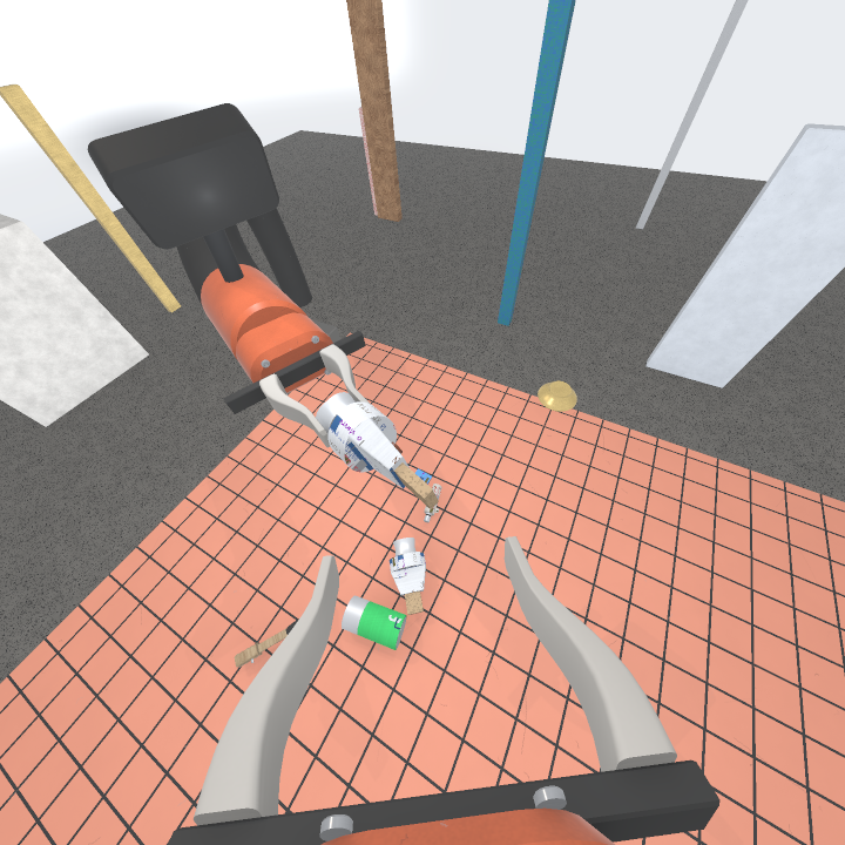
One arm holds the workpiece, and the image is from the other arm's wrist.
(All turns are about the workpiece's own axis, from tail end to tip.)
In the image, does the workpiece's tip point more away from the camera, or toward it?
toward
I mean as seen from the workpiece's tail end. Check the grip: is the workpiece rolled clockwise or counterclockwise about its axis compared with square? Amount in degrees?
clockwise, 11°
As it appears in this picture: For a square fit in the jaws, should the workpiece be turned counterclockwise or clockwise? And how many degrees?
clockwise, 11°
